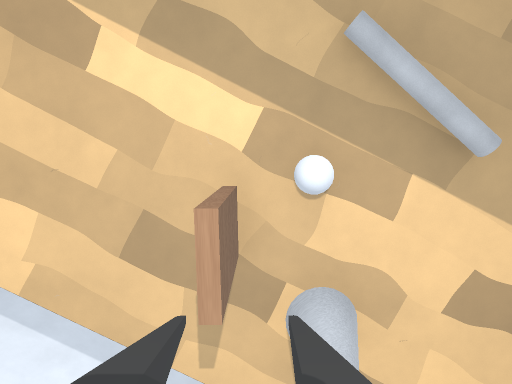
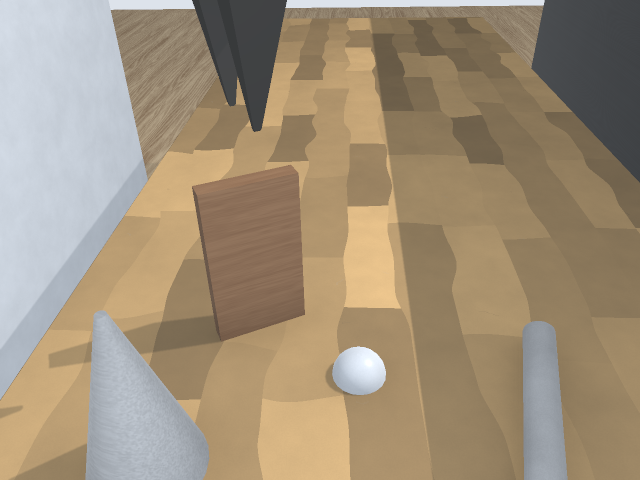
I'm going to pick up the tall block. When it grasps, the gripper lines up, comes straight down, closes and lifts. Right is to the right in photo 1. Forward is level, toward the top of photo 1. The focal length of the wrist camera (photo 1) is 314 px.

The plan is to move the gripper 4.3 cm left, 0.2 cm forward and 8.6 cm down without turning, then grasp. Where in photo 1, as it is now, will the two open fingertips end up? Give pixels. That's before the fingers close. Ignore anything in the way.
(153, 248) and (213, 247)

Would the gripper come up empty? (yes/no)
yes
